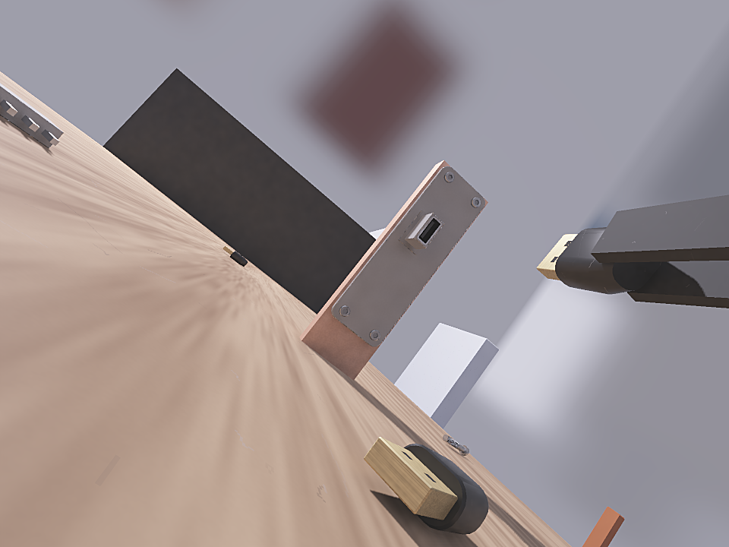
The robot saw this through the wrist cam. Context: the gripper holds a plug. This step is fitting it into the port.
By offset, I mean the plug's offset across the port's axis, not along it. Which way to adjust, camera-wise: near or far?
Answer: Far.
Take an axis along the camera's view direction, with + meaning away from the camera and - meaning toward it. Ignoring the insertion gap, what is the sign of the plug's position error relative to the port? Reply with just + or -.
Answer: -
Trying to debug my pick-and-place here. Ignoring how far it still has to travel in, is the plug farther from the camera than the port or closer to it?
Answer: Closer
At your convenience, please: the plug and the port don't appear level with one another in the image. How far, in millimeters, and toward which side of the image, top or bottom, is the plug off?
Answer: Toward the bottom, 13.1 mm
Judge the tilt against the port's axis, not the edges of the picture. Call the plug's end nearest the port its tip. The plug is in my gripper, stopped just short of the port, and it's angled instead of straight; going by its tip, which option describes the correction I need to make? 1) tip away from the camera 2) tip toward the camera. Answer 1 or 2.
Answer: 2
